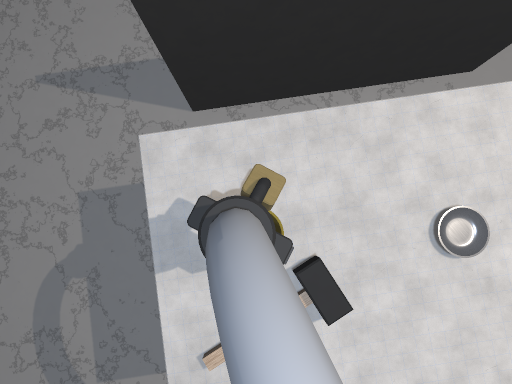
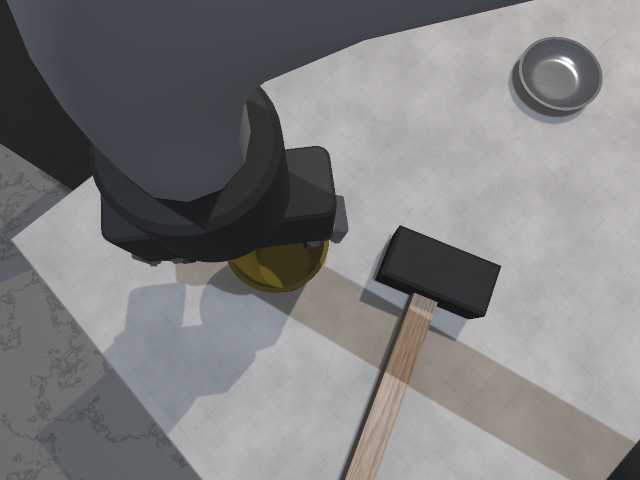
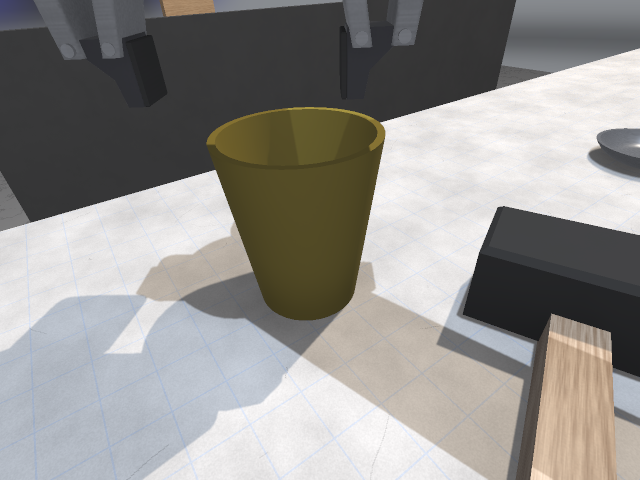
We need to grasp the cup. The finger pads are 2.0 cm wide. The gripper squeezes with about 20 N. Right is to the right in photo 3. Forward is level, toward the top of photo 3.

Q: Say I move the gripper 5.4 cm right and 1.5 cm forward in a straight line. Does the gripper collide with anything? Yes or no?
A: No
